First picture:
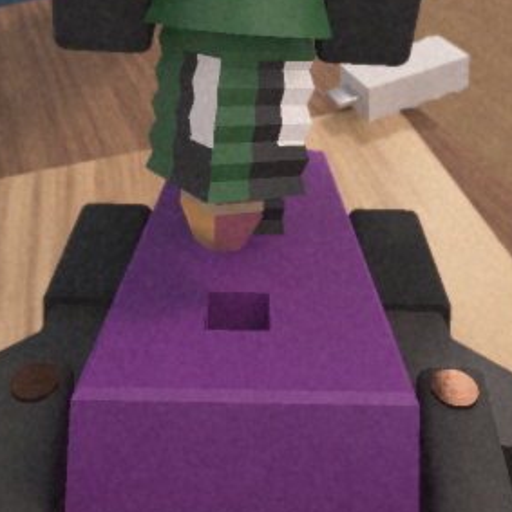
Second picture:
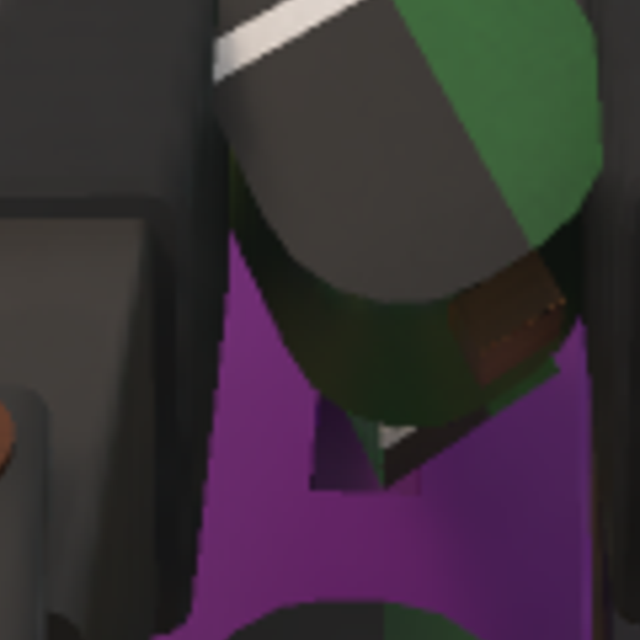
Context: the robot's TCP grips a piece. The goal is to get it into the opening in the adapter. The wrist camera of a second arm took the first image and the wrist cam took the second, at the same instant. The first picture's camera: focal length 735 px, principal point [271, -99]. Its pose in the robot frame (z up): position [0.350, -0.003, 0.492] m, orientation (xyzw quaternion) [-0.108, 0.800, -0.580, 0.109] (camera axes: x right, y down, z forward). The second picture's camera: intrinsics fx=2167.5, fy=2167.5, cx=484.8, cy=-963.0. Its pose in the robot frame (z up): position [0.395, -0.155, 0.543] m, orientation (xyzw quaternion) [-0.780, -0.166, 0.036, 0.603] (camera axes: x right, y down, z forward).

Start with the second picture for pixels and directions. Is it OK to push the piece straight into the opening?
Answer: No. Swing the piece's rear end 3° to the right and 2° further from the camera, pivoting on its tip. Turn it 32° clockwise, as seen from its rear end. Move the piece 2.2 mm to the left and 1.2 mm nearer to the camera. Then push it straight in.

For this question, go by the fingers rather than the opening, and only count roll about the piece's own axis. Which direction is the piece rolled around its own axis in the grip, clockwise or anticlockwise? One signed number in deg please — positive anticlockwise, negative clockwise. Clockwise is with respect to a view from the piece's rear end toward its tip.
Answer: 29

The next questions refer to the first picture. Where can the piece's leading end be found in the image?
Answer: [217, 244]

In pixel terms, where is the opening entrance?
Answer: [238, 310]

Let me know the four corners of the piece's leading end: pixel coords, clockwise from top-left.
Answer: [195, 239], [220, 236], [239, 249], [214, 252]

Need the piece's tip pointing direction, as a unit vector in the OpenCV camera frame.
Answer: [-0.08, 0.99, -0.13]

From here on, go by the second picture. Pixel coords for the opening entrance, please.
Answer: [369, 411]

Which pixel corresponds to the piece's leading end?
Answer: [413, 347]

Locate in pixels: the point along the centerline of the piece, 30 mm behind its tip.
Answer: [402, 124]

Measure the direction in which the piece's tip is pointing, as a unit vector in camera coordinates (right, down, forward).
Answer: [0.00, 0.76, 0.66]

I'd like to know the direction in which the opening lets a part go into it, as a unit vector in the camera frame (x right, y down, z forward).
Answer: [-0.06, 0.78, 0.63]

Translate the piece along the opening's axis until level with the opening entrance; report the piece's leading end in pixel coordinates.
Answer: [408, 392]

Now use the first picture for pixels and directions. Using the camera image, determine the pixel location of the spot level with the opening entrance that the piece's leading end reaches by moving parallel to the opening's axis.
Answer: [214, 315]
